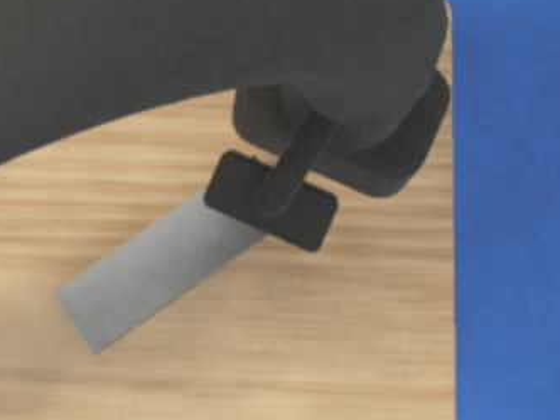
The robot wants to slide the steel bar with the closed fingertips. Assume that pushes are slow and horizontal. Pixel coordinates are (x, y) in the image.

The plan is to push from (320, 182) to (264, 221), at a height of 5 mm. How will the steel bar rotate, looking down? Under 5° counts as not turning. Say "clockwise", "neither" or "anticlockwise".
neither
